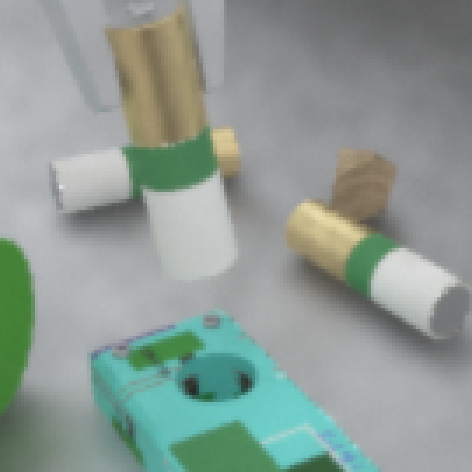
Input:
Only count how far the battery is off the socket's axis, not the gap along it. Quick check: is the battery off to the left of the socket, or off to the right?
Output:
It's off to the left.
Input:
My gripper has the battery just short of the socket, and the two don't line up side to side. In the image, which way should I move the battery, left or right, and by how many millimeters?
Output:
Right, 1.6 mm
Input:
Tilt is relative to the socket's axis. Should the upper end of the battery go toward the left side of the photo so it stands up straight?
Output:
No
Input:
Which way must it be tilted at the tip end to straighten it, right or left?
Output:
left
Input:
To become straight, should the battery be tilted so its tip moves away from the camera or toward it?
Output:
It should be tilted so its tip moves away from the camera.
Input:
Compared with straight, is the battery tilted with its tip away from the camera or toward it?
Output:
It's tilted with its tip toward the camera.
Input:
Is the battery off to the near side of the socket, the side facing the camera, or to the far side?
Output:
far
